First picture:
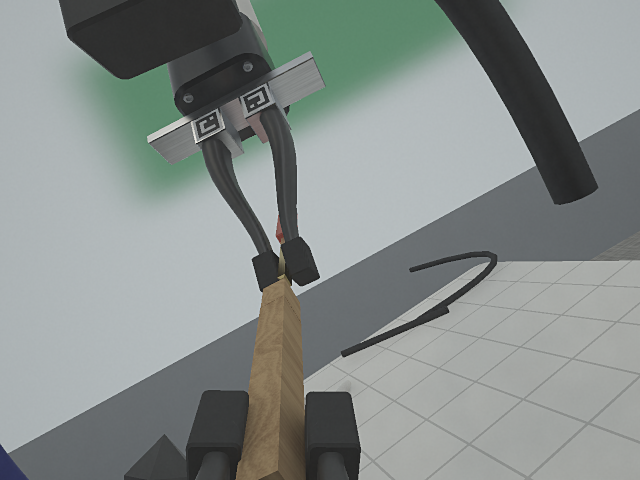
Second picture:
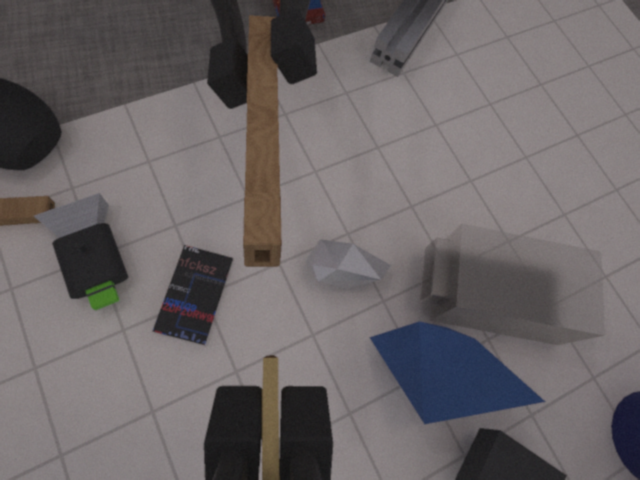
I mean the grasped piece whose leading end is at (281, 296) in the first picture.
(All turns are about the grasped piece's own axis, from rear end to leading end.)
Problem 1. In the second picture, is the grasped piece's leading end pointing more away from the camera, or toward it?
Toward
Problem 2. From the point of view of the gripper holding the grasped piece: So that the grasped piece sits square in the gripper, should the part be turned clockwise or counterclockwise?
Clockwise
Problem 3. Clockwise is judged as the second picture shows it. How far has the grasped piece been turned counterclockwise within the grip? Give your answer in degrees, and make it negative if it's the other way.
-31
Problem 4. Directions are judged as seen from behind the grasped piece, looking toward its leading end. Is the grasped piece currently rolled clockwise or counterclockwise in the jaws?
Counterclockwise
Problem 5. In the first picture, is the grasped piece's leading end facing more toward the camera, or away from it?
Away
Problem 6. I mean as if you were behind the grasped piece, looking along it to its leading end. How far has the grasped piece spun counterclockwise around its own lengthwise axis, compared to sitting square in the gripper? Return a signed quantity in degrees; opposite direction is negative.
31
